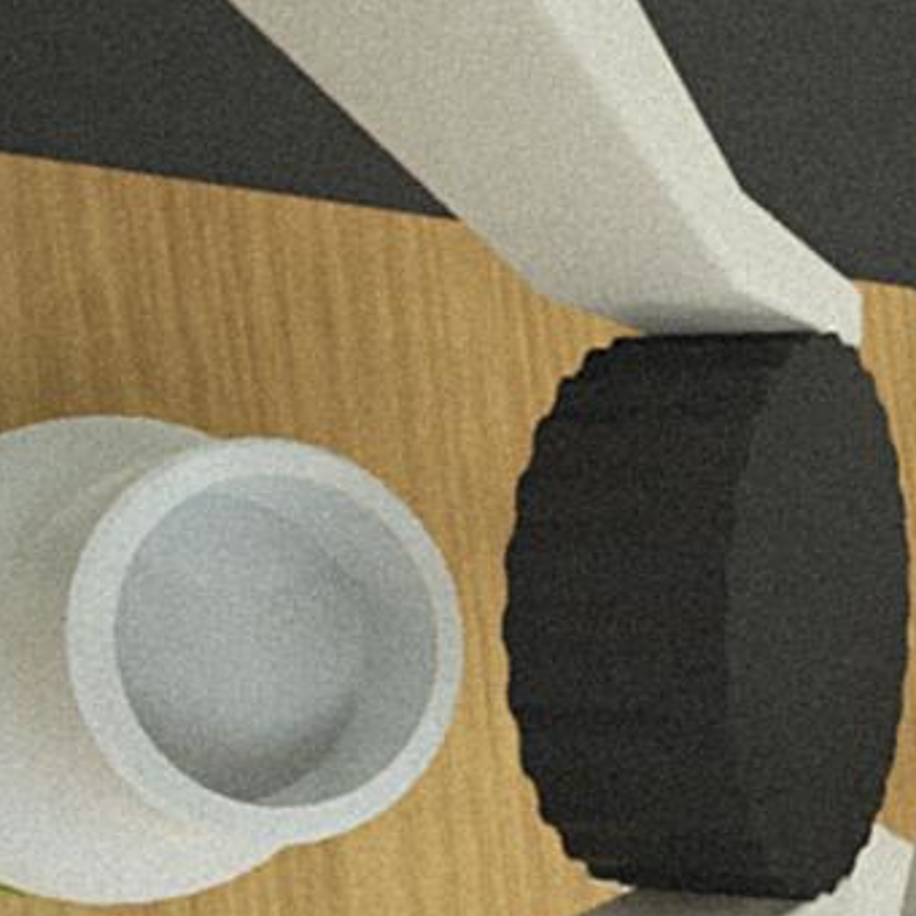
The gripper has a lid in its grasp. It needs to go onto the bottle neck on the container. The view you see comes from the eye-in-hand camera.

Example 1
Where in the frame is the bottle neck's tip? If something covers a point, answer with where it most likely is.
(290, 640)

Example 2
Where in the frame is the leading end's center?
(647, 613)

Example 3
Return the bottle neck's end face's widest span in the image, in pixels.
396 px

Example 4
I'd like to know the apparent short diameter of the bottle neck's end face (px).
375 px

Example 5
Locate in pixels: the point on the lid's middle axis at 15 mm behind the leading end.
(795, 617)

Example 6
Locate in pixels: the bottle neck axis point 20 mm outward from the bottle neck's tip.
(387, 628)

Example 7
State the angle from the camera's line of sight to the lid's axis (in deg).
64 degrees

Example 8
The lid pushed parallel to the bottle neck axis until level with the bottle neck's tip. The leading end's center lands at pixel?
(363, 645)

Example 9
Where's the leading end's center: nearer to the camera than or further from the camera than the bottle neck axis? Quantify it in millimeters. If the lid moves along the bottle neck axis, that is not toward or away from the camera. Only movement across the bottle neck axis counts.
Further, 8.8 mm

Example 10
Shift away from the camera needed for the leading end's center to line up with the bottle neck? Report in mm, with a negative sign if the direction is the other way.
-8.8

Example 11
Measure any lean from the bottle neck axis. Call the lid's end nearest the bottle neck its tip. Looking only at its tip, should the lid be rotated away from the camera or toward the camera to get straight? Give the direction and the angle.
Away from the camera, 23°

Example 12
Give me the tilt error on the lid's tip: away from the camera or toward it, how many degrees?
Toward the camera, 23°

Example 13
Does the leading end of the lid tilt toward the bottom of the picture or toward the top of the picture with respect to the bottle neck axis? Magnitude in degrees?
Up, 7 degrees

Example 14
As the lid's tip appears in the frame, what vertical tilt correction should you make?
Tip tilted down
